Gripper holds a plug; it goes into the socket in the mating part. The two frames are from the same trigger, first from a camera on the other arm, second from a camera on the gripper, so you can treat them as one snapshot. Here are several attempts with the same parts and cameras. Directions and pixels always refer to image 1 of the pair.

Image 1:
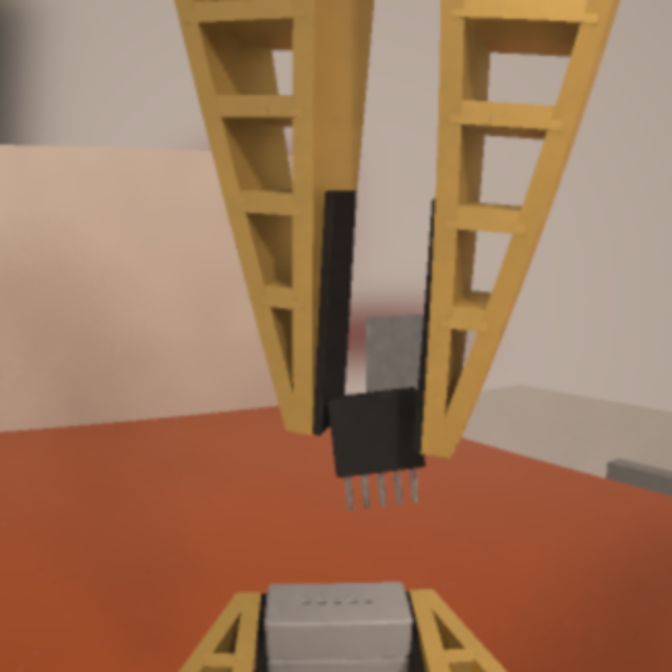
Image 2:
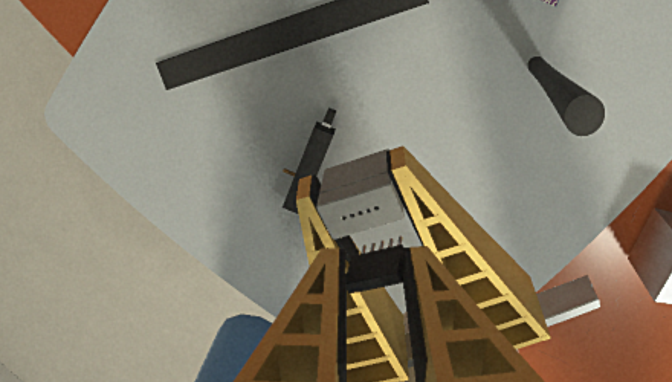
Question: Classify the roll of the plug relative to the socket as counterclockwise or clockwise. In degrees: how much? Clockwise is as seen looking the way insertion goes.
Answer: 1° counterclockwise

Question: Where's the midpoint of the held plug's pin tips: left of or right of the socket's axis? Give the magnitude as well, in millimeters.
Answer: 7.0 mm right

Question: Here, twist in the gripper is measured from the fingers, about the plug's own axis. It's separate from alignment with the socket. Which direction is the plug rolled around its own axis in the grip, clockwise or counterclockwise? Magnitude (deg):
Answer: 22° counterclockwise

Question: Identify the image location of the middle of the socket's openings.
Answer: (337, 601)

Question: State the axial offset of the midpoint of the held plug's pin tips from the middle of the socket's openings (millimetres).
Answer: 17.5

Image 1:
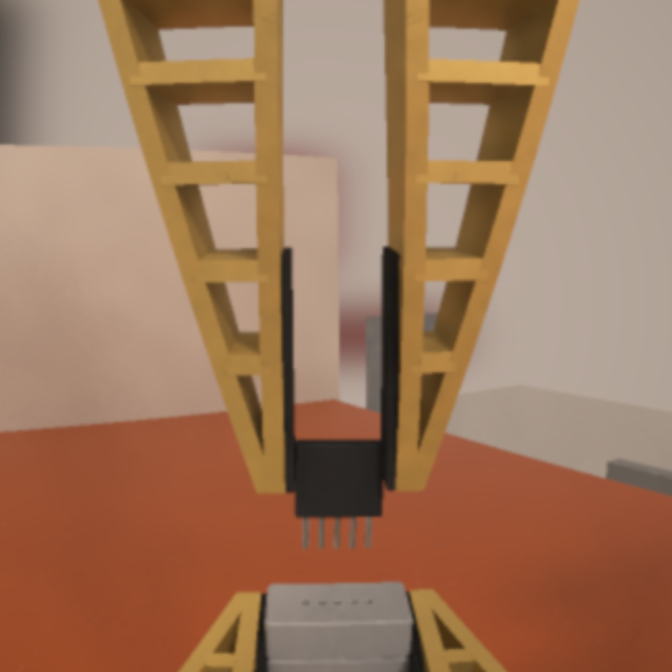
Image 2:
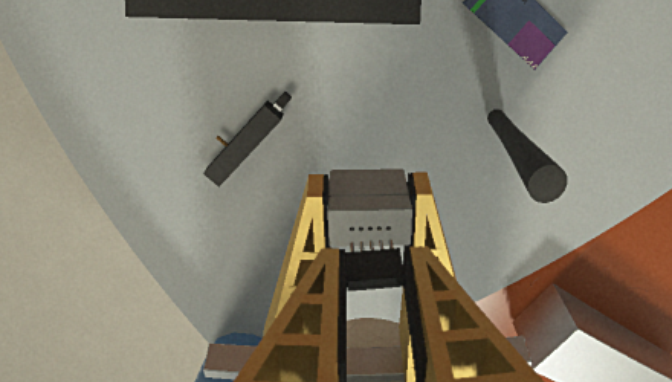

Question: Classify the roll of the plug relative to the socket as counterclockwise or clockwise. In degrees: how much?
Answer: 3° counterclockwise

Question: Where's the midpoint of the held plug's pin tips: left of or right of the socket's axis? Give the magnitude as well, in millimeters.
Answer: 0.2 mm left

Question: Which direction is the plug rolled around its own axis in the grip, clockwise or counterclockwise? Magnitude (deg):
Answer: 3° counterclockwise

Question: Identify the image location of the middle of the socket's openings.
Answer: (337, 601)

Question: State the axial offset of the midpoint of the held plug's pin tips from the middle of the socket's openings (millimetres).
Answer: 9.2

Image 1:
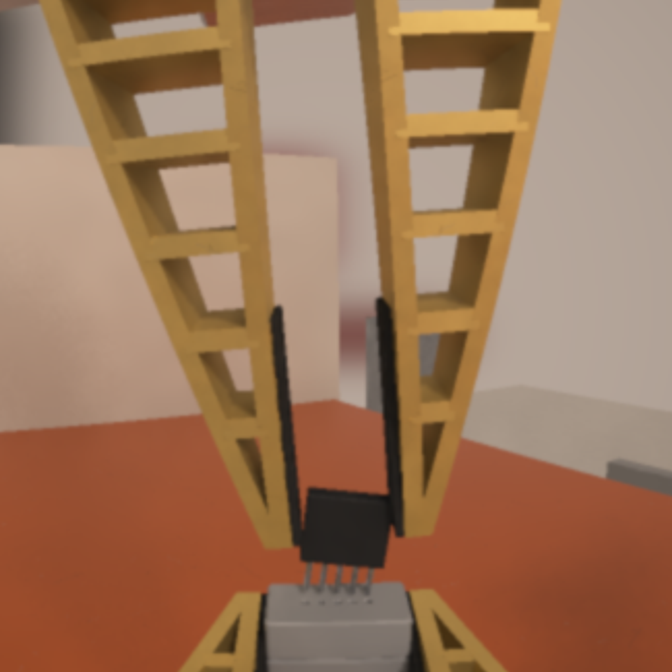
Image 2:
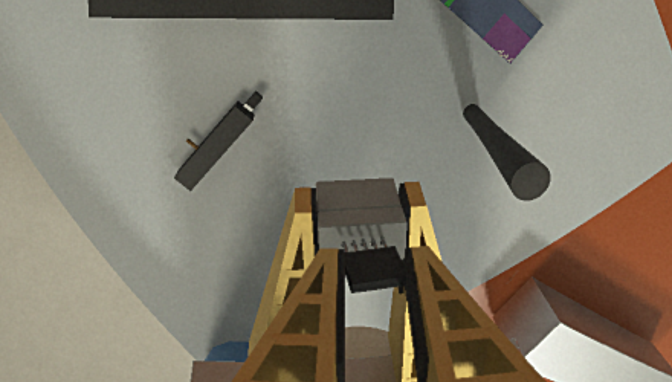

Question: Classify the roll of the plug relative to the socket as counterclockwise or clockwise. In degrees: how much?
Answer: 1° clockwise

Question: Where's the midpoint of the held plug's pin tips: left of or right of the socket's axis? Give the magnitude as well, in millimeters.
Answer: 0.1 mm left

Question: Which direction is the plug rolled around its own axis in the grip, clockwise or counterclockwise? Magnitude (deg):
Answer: 1° clockwise

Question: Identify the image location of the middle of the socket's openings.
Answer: (337, 601)

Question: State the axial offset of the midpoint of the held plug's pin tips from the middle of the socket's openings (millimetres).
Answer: 0.8
